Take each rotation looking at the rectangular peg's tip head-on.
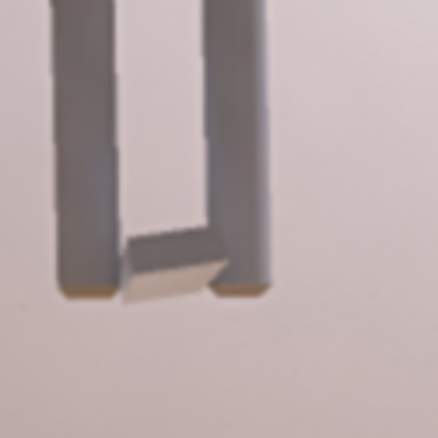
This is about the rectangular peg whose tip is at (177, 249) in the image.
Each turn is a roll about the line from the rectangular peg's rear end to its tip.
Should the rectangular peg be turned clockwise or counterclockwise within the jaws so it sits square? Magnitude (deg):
Clockwise, 7.9°
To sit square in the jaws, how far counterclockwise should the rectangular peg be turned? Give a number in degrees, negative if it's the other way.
-7.9
